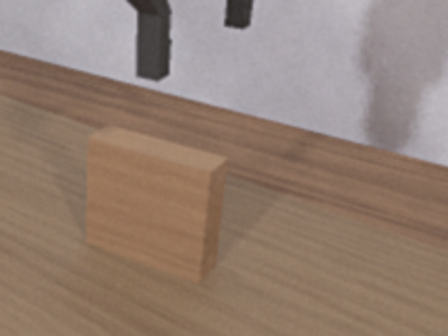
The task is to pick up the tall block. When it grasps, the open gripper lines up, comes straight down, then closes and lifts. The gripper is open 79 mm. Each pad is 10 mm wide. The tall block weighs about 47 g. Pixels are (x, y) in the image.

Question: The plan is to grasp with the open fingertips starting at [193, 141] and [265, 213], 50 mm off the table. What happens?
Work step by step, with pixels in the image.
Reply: Way in: clear.
The fingers overlap it by 11 mm from their tips.
They meet a corner or a slope.
That's too steep for friction to hold.
Answer: It slips out as the fingers close.
